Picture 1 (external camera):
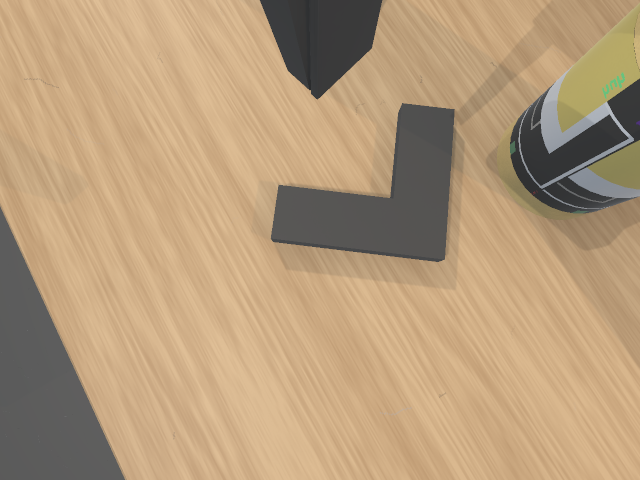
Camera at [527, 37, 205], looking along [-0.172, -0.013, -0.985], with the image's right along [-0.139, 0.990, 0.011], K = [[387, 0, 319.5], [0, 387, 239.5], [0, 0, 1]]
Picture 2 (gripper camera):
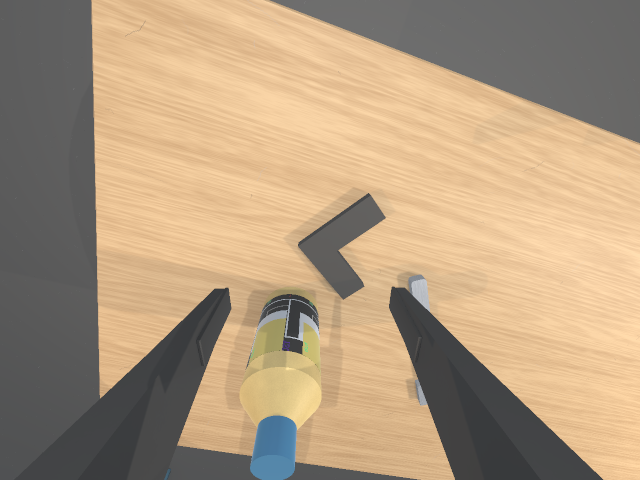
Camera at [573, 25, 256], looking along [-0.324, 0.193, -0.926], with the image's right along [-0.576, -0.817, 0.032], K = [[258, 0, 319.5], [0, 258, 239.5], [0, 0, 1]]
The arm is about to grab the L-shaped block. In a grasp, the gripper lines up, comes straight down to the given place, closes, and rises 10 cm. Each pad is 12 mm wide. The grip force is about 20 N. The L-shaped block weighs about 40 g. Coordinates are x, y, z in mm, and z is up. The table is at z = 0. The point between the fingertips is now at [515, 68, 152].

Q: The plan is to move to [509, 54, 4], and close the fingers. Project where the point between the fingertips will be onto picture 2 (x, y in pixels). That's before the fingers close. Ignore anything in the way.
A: [325, 208]

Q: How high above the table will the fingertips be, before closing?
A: 4 mm

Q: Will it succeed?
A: No

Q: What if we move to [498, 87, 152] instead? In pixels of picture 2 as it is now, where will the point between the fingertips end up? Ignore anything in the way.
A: [300, 338]

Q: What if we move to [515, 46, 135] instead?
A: [344, 257]
